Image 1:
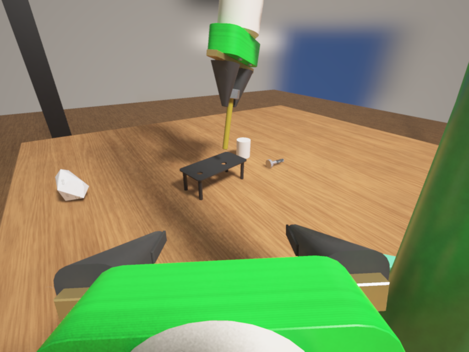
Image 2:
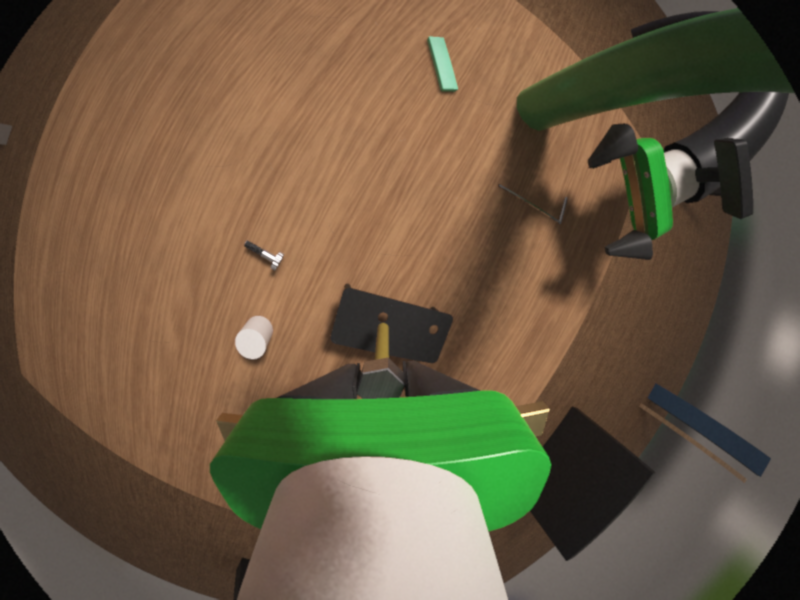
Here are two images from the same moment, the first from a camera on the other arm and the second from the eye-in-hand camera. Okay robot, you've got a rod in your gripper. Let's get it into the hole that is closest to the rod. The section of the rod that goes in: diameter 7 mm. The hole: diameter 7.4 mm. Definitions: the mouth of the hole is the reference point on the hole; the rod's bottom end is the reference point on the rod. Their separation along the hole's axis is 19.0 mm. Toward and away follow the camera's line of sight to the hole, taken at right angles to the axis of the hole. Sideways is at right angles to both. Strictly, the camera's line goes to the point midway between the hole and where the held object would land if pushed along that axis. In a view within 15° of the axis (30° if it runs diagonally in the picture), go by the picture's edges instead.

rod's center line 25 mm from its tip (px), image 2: (382, 342)
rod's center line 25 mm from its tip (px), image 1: (227, 130)
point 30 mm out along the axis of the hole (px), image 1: (223, 141)
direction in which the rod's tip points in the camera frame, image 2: [-0.01, -0.24, 0.97]
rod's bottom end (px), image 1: (224, 149)
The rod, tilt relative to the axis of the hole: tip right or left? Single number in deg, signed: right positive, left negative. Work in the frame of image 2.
+10
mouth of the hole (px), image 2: (382, 317)
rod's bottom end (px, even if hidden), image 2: (383, 327)
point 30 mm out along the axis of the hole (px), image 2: (391, 333)
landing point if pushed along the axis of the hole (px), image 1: (224, 162)
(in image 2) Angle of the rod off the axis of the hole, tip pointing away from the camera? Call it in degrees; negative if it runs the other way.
+6
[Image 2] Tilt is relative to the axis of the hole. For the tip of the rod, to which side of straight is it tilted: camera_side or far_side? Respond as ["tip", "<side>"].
["tip", "far_side"]
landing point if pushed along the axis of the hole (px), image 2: (378, 318)
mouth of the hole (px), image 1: (224, 163)
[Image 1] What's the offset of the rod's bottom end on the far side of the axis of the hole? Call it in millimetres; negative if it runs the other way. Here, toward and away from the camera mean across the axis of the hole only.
+3.2
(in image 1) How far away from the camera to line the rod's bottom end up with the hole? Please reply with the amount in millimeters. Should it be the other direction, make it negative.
-3.2
